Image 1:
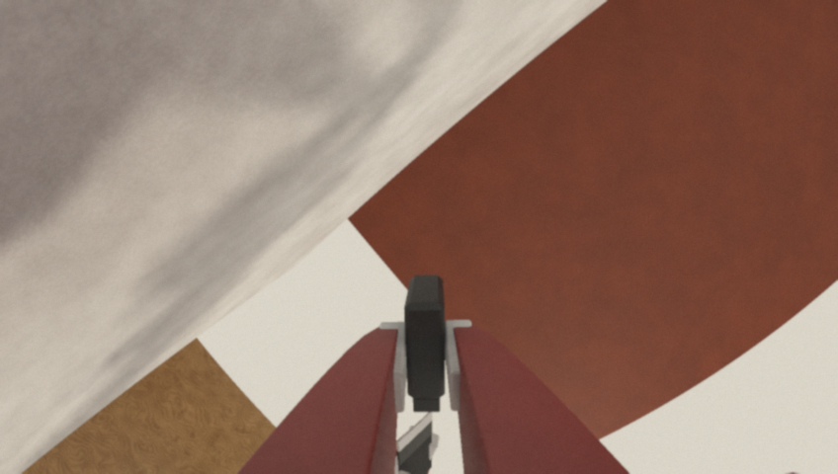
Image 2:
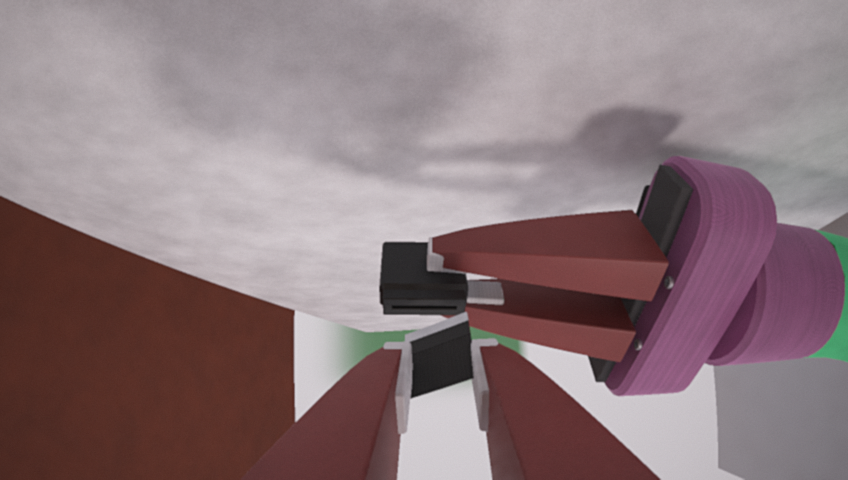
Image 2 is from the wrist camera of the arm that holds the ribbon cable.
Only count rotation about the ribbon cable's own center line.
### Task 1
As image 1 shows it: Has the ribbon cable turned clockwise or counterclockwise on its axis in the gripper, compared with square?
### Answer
clockwise
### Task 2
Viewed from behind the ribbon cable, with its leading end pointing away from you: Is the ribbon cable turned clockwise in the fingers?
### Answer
no
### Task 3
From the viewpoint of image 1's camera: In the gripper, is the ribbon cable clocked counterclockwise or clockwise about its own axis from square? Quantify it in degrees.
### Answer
clockwise, 23.1 degrees
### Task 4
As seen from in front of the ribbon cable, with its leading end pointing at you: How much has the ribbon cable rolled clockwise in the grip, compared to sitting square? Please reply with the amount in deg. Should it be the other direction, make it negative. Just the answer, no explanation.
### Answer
23.1
